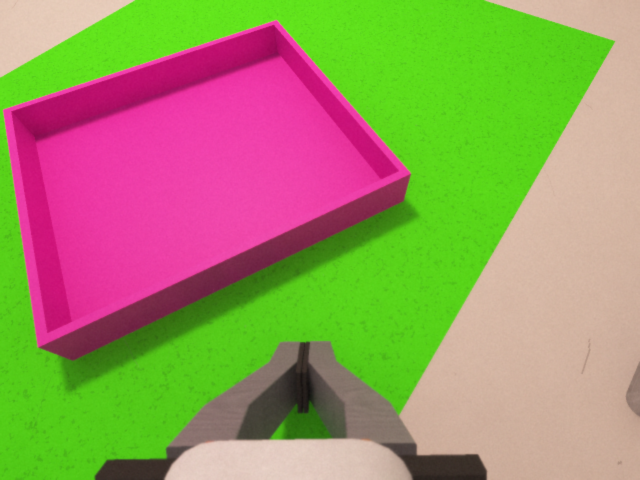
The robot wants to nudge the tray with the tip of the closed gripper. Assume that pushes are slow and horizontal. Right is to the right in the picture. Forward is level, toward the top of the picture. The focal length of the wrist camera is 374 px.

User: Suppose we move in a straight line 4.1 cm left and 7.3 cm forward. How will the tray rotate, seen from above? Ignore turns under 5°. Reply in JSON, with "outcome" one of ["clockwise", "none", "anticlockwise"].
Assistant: {"outcome": "none"}

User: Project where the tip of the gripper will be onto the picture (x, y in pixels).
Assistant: [227, 211]

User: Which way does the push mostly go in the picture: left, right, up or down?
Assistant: up
